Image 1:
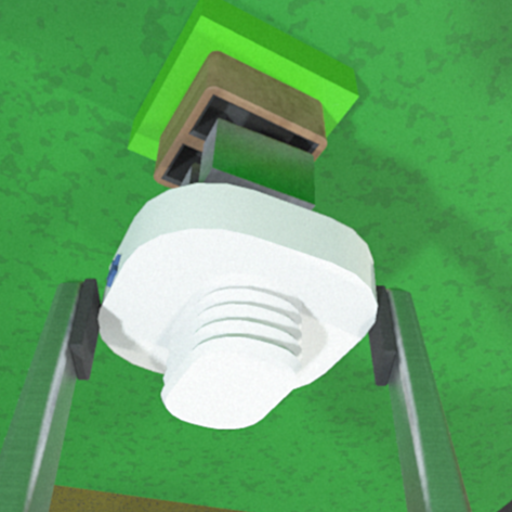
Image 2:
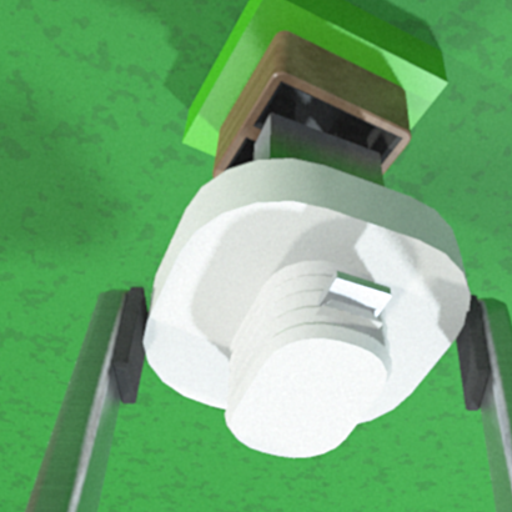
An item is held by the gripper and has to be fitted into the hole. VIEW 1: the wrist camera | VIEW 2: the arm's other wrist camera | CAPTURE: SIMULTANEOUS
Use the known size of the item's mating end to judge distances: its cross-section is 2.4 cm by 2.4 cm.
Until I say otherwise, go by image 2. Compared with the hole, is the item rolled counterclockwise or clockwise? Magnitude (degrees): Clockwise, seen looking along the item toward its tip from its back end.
4 degrees counterclockwise
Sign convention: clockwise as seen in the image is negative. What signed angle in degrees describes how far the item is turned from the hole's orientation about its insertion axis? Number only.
4
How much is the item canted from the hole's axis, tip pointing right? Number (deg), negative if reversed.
-2
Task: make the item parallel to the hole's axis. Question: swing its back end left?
yes
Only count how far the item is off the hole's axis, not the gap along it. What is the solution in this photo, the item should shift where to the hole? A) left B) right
B
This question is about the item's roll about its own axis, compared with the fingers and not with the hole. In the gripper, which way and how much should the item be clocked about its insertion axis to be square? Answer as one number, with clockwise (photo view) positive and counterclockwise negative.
-23°
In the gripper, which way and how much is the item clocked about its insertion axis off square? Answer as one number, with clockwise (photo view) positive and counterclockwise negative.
23°
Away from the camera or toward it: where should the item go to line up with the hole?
Toward it
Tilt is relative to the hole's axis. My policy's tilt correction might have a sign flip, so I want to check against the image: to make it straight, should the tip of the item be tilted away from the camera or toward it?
The tip should be tilted toward the camera.
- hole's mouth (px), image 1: [238, 161]
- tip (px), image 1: [245, 169]
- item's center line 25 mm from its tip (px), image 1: [239, 249]
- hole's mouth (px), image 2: [309, 158]
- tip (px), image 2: [301, 174]
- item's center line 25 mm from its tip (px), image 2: [303, 254]
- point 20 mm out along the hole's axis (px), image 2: [308, 223]
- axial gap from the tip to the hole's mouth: 4.1 mm
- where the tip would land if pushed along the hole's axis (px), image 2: [302, 162]
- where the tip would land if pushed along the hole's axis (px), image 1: [245, 158]
